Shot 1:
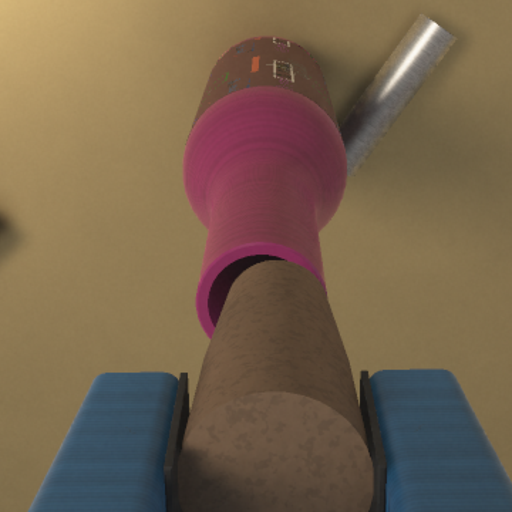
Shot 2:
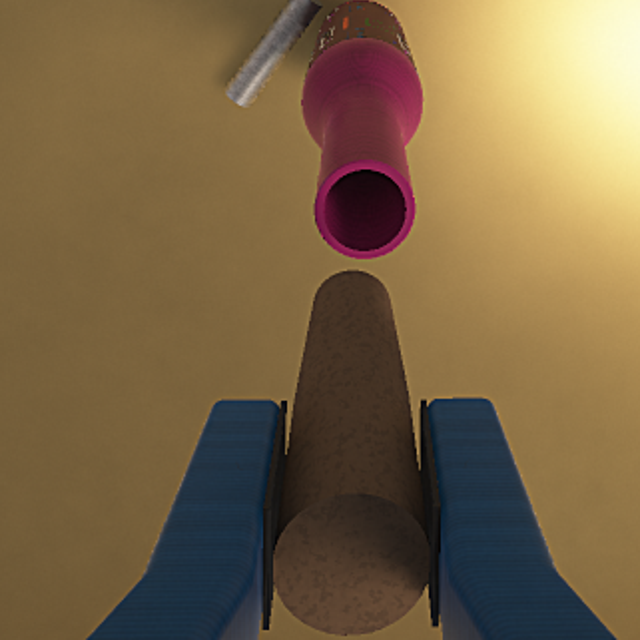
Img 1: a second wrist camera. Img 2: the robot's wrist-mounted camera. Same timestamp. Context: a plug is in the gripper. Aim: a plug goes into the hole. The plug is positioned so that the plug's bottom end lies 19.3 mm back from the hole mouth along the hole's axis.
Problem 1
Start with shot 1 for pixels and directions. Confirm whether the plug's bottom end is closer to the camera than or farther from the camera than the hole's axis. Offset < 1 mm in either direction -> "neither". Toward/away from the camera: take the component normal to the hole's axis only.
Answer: Closer
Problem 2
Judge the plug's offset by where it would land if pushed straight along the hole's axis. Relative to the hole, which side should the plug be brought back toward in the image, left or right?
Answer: Left
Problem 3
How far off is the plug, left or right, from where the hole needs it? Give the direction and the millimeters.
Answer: 2.4 mm right
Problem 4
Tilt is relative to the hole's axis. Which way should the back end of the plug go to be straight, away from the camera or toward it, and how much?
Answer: Away from the camera, 4 degrees.
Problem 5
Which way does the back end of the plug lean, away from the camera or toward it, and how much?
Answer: Toward the camera, 4 degrees.
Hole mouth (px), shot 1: (261, 304)
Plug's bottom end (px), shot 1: (277, 308)
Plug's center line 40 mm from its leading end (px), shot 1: (275, 463)
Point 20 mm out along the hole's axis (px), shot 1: (260, 365)
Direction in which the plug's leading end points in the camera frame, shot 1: [0.02, -0.23, 0.97]
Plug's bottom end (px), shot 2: (351, 306)
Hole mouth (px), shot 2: (364, 210)
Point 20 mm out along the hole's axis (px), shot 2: (366, 263)
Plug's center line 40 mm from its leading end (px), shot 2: (352, 535)
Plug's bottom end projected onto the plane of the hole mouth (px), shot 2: (352, 249)
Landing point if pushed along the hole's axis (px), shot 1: (276, 256)
